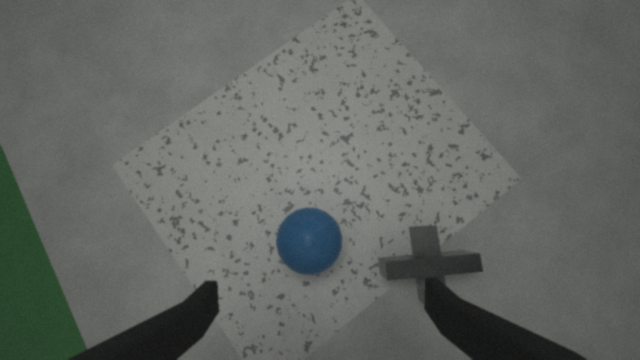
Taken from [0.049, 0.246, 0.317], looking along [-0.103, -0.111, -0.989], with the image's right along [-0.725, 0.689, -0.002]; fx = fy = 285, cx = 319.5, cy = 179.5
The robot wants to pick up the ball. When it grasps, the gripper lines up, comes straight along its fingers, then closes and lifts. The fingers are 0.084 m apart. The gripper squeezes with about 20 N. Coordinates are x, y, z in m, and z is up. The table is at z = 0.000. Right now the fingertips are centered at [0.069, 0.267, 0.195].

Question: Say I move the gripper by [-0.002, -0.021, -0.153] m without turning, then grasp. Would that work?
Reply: Yes.
